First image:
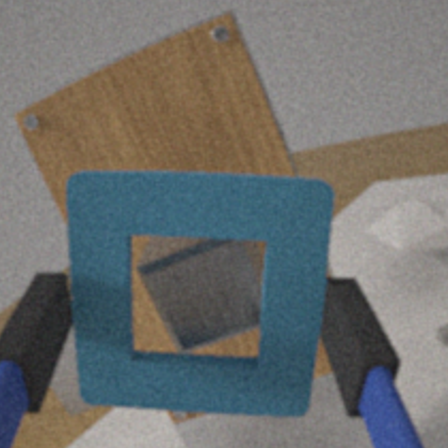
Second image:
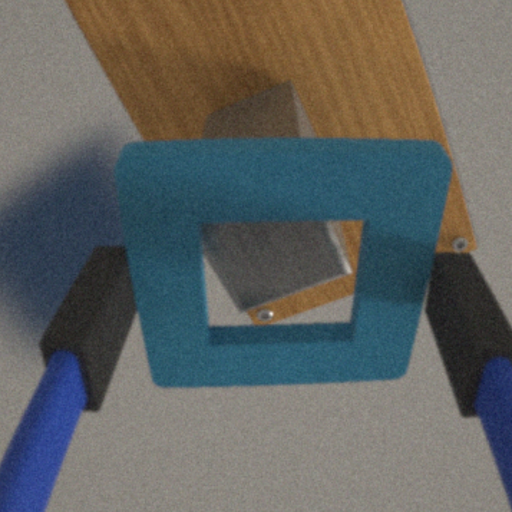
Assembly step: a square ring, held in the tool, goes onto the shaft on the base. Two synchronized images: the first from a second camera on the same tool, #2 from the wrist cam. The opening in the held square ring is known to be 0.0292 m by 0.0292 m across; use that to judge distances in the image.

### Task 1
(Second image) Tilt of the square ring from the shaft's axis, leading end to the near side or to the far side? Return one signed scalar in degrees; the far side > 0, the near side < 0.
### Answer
-4
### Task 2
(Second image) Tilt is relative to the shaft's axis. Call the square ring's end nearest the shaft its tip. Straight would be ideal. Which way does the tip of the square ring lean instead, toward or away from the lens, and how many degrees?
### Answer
Toward the lens, 4°
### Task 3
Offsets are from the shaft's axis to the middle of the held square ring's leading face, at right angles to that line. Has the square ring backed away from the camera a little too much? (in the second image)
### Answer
Yes
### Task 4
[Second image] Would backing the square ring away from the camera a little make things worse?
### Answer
Yes
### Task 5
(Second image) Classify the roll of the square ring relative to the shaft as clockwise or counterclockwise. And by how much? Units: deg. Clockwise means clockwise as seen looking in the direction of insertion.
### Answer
clockwise, 24°
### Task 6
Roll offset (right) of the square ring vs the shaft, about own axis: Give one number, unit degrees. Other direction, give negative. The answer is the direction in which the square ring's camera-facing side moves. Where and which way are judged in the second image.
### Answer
24
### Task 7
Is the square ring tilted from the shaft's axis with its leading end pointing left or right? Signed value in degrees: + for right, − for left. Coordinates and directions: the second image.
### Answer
-1
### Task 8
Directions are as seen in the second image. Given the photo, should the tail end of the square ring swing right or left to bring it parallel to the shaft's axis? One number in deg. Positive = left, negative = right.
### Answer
1
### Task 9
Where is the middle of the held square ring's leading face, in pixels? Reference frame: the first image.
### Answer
[196, 295]
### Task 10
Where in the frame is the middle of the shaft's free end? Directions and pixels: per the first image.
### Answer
[206, 299]
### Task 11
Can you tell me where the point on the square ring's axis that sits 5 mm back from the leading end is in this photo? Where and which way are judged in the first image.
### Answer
[195, 303]
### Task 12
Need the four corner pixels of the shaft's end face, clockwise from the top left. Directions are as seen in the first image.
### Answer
[145, 275], [231, 242], [264, 322], [182, 350]
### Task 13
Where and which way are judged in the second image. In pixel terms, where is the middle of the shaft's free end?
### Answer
[270, 253]
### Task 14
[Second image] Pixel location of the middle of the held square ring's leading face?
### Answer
[281, 268]
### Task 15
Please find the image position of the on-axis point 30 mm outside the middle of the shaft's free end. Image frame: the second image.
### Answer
[274, 363]
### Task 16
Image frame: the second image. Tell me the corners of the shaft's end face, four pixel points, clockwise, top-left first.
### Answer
[196, 230], [300, 188], [340, 274], [244, 309]
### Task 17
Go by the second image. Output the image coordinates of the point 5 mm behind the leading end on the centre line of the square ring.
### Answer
[283, 285]
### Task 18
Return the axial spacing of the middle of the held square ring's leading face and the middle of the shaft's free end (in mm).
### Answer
2 mm
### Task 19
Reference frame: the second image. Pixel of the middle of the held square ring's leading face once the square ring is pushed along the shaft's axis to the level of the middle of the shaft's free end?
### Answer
[280, 261]
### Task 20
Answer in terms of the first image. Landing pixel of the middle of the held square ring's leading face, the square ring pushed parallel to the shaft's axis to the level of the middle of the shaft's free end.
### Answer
[197, 291]
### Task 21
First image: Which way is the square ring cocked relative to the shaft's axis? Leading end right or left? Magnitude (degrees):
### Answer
right, 2°
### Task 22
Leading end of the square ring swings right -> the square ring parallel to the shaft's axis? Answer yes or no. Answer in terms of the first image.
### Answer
no
